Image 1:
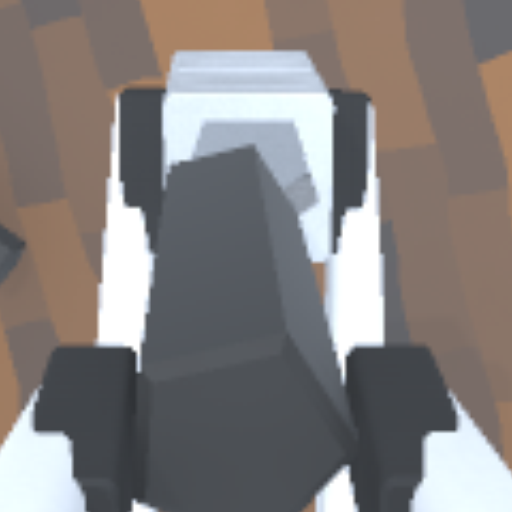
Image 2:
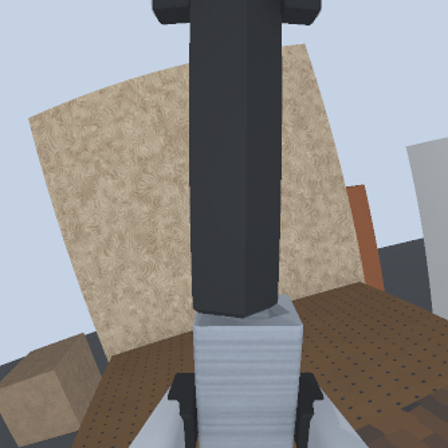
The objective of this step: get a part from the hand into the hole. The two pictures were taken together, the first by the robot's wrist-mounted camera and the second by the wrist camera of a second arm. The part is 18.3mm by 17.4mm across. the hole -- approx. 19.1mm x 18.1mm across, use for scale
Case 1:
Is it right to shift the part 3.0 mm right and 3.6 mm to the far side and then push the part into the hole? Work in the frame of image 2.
No. Turn the part 14° clockwise, as seen from its back end. Then make that move, and guide it straight in.
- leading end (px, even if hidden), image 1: (225, 208)
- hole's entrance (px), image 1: (248, 180)
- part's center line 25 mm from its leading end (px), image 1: (227, 260)
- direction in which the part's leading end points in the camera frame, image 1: [0.01, -0.30, 0.95]
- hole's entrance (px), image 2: (246, 308)
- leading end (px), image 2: (232, 306)
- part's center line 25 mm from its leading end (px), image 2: (232, 188)
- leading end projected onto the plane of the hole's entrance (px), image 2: (232, 313)
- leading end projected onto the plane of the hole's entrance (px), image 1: (225, 205)
